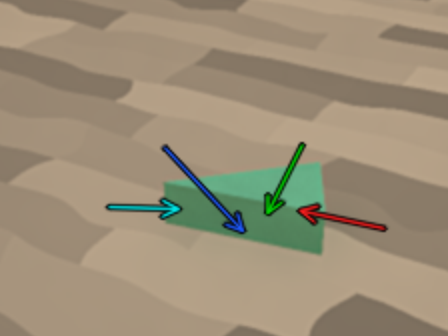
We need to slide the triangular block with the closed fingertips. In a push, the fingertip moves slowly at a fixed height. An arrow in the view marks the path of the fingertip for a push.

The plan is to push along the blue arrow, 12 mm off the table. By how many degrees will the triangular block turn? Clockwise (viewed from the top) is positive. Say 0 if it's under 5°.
-61
